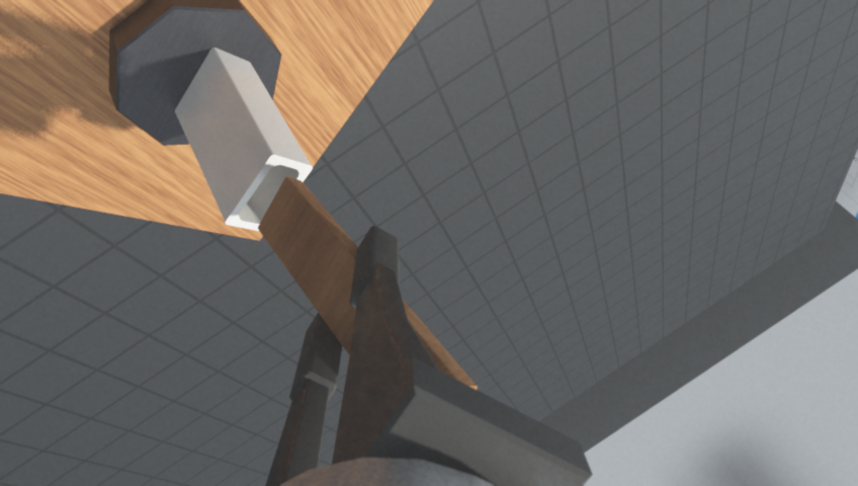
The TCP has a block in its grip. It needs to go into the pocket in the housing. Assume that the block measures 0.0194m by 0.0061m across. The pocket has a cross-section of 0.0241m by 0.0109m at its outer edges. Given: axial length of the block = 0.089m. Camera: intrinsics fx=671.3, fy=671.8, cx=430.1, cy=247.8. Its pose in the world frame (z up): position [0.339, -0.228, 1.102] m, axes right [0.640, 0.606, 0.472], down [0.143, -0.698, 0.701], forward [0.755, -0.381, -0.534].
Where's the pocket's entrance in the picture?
(269, 195)
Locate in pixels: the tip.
(278, 204)
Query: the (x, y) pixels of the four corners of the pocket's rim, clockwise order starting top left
(274, 162), (302, 170), (263, 225), (235, 219)
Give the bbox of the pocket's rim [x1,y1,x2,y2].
[235, 162, 302, 225]
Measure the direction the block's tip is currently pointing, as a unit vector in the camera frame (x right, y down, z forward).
[-0.56, -0.58, 0.59]
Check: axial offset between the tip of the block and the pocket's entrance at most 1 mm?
no
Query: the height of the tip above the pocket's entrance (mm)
8.7 mm
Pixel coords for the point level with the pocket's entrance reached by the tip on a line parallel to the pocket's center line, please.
(269, 185)
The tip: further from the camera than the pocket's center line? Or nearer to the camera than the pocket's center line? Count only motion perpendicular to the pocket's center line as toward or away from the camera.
nearer
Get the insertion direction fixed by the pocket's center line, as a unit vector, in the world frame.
[0.00, 0.00, -1.00]
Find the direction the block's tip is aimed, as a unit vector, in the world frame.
[0.00, -0.16, -0.99]
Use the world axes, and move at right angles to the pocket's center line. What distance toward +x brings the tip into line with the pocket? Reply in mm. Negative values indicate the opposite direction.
2.2
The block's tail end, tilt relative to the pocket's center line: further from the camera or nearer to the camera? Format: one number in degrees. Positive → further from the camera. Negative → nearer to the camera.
-6
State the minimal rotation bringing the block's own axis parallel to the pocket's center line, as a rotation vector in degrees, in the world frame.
[9, 0, 0]
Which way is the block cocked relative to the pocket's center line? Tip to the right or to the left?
left
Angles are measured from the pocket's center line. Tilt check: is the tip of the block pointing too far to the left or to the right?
left
